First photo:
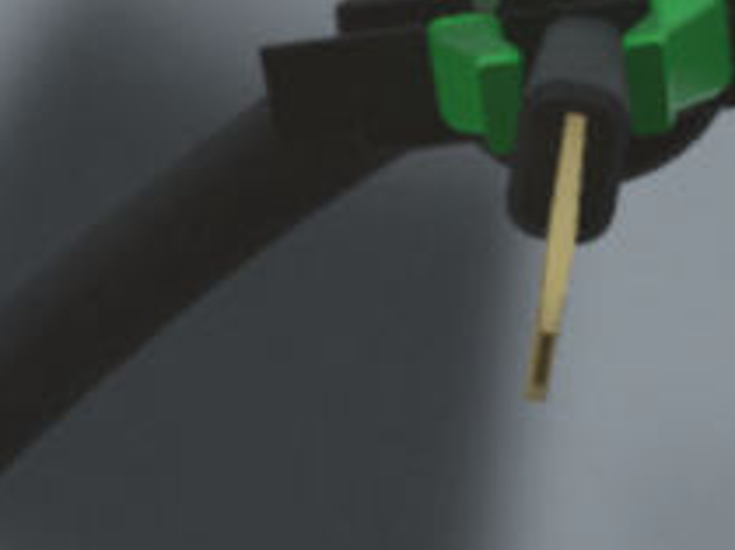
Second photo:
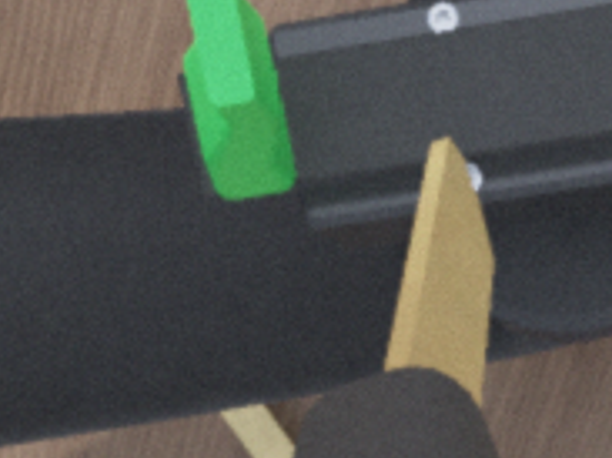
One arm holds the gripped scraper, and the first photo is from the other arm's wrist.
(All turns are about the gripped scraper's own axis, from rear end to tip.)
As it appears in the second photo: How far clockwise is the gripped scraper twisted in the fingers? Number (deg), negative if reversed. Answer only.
-18

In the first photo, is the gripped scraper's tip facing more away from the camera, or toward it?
toward

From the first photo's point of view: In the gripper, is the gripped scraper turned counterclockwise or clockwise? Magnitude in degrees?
18° clockwise
